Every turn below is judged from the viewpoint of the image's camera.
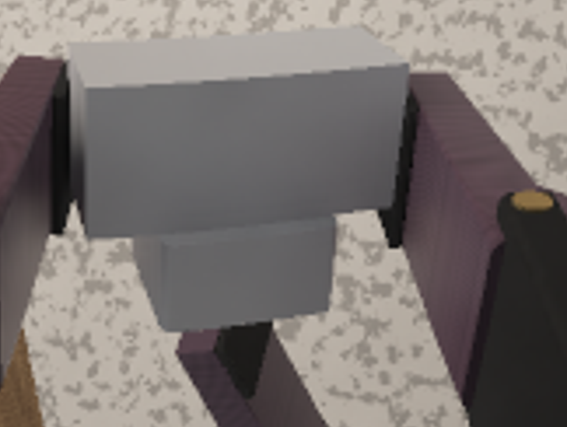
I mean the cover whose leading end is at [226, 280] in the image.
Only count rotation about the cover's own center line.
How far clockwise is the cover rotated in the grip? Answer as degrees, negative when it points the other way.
-14
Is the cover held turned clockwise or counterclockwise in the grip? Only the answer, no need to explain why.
counterclockwise
